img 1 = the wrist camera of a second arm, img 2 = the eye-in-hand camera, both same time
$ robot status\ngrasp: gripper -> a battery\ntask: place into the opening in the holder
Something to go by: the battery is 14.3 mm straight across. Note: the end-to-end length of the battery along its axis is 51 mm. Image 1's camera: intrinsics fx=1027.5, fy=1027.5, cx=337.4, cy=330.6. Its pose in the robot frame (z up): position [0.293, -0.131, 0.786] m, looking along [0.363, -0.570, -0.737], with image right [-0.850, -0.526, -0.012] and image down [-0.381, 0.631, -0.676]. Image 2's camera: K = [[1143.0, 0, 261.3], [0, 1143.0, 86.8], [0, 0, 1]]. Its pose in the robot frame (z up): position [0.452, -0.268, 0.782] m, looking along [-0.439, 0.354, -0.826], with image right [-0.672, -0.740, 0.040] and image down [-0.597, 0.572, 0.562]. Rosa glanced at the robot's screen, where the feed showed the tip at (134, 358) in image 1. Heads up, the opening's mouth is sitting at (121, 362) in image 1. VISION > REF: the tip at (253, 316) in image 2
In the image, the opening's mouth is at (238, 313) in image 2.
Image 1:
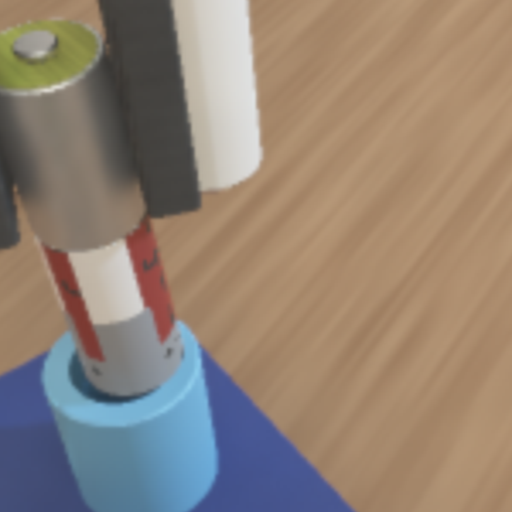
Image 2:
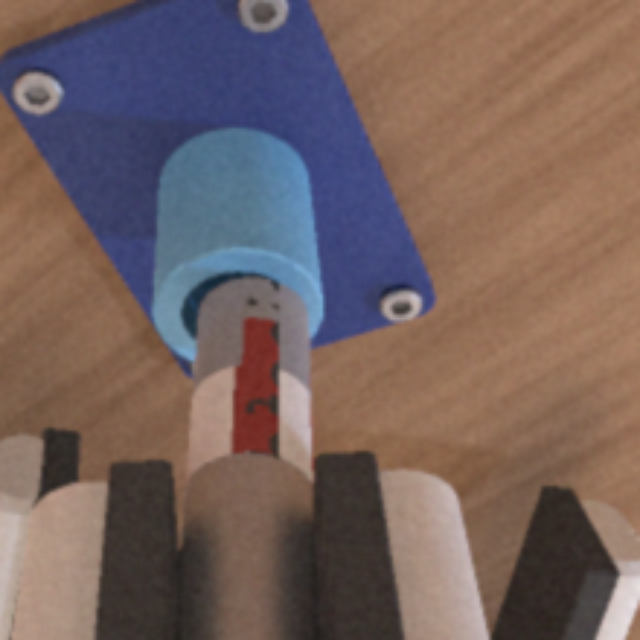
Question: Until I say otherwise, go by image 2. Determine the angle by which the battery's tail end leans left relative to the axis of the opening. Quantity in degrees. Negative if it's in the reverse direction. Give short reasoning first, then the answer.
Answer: Tip at (253, 316)
30 mm back along its center line: (249, 515)
If it were straight, that would be at (262, 517)
The difference has a component of 13.4 px left
At about 9.22 px/mm, that's 13.4 / 9.22 = 1.5 mm
Its tail end leans asin(1.5 / 30) = 3° that way, so its tip points right
So: 3
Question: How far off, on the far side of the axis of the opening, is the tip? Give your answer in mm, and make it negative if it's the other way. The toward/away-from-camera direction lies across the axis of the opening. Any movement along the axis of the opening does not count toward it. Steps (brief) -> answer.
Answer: Image 2: tip at (253, 316), opening at (238, 313)
Image 1: tip at (134, 358), opening at (121, 362)
Let g be the gap along the axis, d the offset away from image 2's camera, and s the offset to the right in image 2
s ≈ 2.0 mm
In image 2 it looks 0.4 mm out along the axis: 0.71 g + 0.7 d - 0.01 s = 0.4
In image 1 it looks 0.2 mm out along the axis: 0.67 g - 0.74 d - 0.02 s = 0.2
Solving: g = 0.5 mm, d = 0.1 mm
So: 0.1
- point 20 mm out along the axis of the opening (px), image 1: (95, 261)
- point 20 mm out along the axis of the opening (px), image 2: (242, 438)
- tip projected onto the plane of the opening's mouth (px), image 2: (253, 313)
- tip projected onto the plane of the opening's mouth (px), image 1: (135, 360)
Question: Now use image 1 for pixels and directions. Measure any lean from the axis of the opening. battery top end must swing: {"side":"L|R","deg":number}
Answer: {"side":"R","deg":3}
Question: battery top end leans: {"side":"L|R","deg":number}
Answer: {"side":"L","deg":3}
